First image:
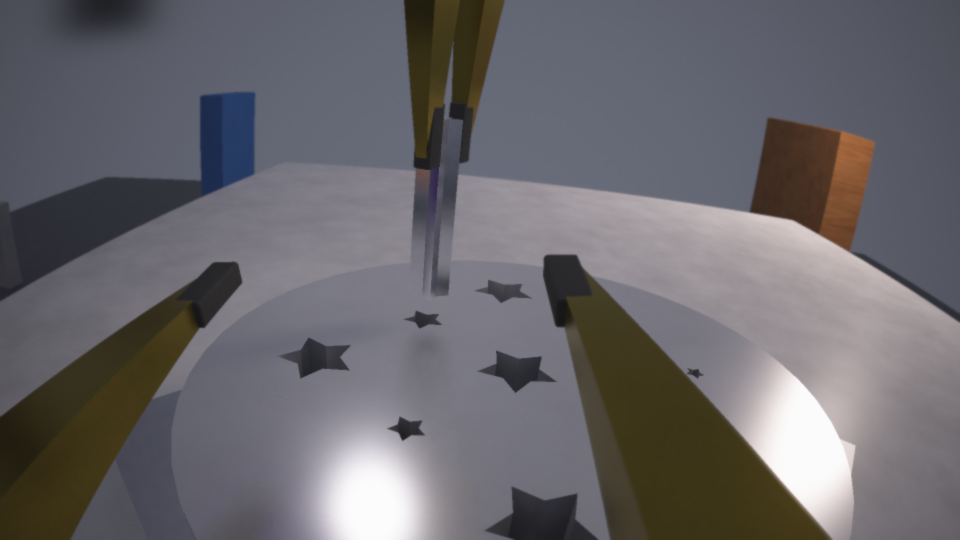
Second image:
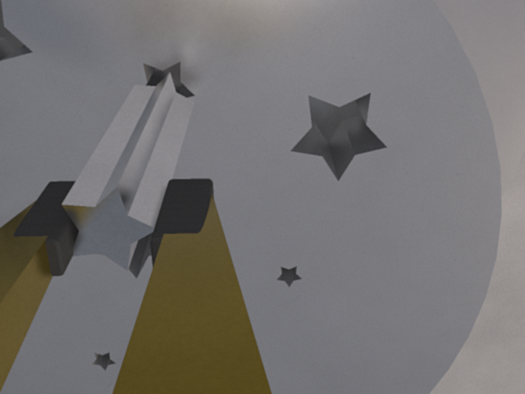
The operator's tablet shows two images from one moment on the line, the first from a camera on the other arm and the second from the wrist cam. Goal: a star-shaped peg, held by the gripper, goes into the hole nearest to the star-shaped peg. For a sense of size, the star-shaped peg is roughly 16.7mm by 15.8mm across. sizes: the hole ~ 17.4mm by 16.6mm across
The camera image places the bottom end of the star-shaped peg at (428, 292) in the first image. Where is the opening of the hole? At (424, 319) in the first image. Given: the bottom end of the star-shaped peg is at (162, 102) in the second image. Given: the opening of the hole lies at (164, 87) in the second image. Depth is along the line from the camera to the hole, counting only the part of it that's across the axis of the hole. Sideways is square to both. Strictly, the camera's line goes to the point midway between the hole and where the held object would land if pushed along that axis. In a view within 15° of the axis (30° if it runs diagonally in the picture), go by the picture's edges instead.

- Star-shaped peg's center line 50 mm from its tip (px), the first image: (436, 176)
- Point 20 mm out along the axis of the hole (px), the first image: (426, 276)
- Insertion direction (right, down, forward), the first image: [-0.10, 0.93, 0.35]
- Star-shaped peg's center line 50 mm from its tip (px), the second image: (130, 176)
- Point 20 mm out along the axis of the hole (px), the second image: (154, 108)
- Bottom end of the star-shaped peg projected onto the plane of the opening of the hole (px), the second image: (168, 89)
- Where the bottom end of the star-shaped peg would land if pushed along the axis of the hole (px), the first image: (426, 318)
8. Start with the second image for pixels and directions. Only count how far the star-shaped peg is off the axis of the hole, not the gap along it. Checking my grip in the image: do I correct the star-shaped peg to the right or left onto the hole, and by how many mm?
Left, 1.3 mm
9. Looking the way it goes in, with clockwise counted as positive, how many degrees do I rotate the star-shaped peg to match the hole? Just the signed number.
+17
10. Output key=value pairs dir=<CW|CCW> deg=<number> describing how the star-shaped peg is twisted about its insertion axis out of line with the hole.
dir=CCW deg=17
